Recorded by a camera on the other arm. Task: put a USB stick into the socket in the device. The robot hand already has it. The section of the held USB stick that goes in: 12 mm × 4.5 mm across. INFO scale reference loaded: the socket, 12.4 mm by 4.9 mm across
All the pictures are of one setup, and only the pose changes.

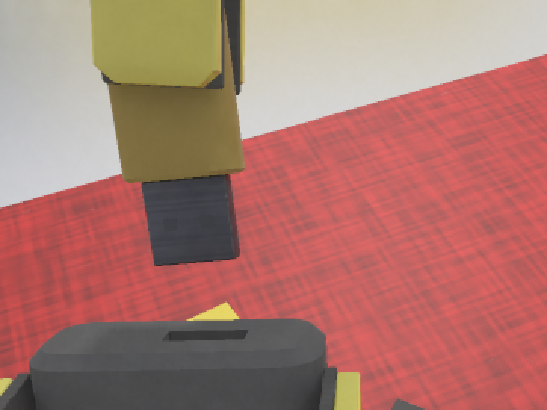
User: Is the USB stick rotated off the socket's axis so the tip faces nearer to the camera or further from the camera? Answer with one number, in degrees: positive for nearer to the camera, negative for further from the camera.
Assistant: +6.2

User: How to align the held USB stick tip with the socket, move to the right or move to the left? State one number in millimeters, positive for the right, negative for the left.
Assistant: +0.1

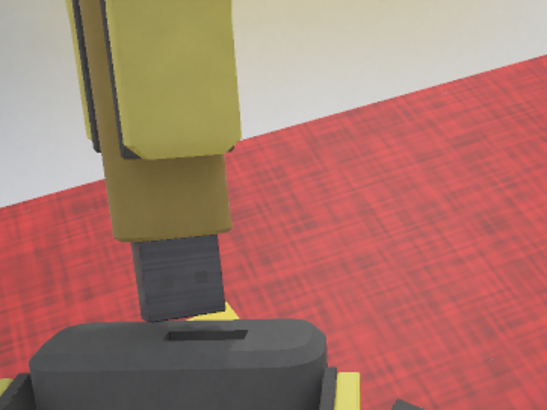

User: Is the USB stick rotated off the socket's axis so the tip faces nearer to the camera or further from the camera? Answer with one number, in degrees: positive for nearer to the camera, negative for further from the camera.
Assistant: +6.6

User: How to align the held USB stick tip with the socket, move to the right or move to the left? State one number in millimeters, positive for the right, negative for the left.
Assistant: +2.9
